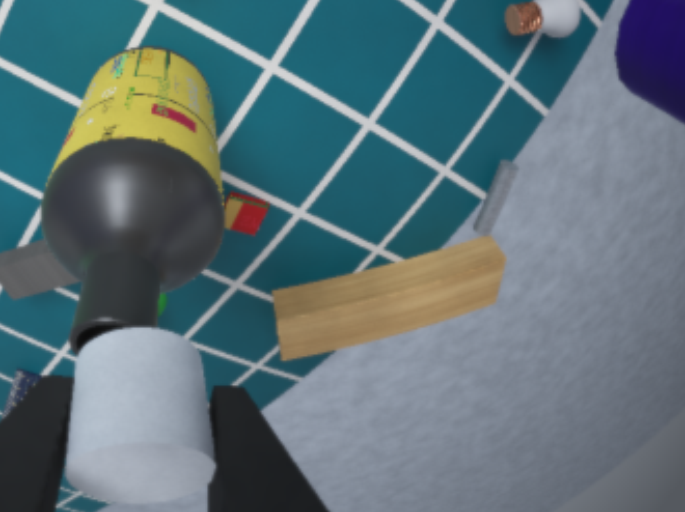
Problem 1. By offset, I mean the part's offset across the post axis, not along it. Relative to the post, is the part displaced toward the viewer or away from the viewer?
Toward the viewer

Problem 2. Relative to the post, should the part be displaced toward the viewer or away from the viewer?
Away from the viewer

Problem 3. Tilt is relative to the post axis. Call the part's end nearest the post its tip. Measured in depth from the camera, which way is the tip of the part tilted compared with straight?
Away from the camera

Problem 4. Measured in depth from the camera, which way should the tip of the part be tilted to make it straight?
Toward the camera

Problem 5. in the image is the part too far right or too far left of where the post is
too far right

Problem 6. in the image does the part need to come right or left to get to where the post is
left

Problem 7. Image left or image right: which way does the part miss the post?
Image right

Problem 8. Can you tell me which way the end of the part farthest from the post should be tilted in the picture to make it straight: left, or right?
Left

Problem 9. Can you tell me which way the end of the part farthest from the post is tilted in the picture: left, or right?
Right

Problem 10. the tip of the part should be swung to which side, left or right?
right
